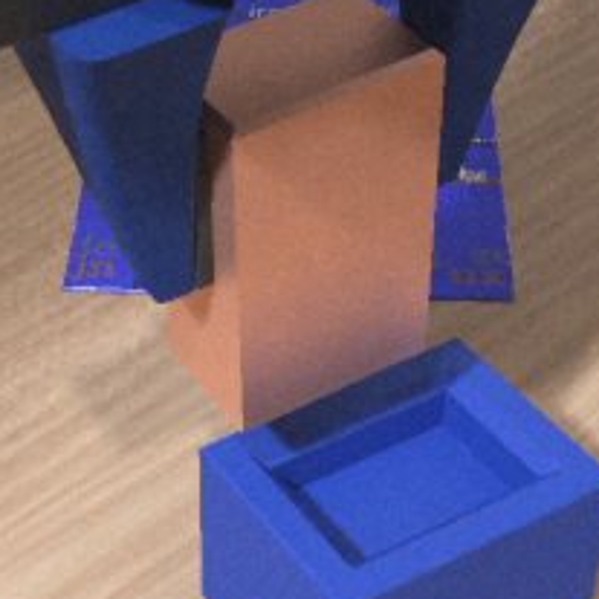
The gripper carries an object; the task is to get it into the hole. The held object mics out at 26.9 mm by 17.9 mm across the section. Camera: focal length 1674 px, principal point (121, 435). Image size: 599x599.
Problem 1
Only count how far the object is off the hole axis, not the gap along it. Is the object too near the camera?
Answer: No

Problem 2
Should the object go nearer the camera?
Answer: Yes

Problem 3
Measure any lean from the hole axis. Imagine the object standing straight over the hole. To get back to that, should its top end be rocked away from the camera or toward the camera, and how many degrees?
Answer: Away from the camera, 2 degrees.

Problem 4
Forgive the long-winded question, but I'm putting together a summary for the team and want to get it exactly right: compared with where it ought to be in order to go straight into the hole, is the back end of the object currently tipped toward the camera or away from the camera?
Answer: Toward

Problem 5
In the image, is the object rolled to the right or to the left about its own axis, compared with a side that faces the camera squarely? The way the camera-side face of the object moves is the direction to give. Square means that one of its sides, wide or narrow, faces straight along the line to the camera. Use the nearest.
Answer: Right

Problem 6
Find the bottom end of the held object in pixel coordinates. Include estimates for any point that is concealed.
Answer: (296, 355)

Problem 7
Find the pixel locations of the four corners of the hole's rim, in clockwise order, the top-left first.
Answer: (270, 457), (447, 379), (541, 465), (356, 552)

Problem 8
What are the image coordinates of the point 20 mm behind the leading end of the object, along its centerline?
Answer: (295, 232)

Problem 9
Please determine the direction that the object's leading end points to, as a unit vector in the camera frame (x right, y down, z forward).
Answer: [0.08, 0.70, 0.71]

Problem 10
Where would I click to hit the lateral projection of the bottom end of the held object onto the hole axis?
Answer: (411, 398)

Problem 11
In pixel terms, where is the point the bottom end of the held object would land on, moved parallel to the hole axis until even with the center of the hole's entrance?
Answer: (294, 418)
